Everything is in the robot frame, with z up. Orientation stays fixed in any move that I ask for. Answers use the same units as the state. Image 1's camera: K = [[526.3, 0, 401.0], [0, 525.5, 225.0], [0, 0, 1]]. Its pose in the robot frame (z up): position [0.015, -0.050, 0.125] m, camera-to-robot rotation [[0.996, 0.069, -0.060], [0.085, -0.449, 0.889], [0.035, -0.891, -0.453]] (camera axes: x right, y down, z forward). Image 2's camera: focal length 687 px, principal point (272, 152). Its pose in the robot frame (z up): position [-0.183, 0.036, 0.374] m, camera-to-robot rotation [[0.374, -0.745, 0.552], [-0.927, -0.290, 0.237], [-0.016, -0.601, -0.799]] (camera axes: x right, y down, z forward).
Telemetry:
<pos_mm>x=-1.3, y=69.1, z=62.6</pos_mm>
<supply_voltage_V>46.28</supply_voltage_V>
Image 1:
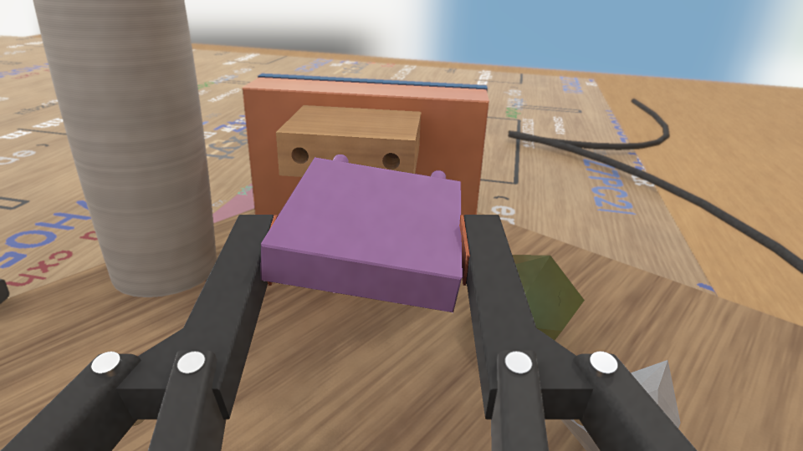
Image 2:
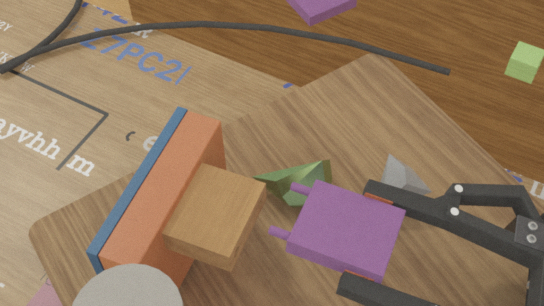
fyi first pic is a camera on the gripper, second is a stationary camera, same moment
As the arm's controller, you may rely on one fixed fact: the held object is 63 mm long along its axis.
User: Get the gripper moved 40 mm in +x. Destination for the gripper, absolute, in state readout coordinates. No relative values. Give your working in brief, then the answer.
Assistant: Now at x=-1.3, y=69.1, z=62.6
Move by x=40.0, y=0.0, z=0.0
x: -1.3 + 40.0 = 38.7
y: 69.1 + 0.0 = 69.1
z: 62.6 + 0.0 = 62.6
Answer: x=38.7, y=69.1, z=62.6
